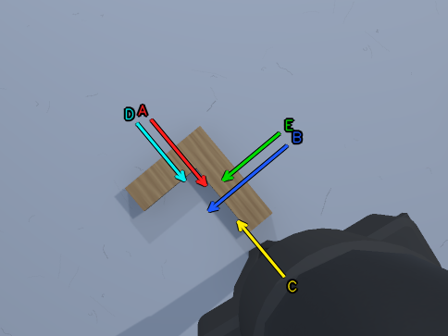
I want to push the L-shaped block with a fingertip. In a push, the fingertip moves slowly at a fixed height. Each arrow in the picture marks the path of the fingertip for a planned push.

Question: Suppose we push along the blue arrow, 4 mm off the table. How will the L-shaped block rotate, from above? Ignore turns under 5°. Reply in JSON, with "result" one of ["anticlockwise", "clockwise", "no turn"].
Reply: {"result": "clockwise"}
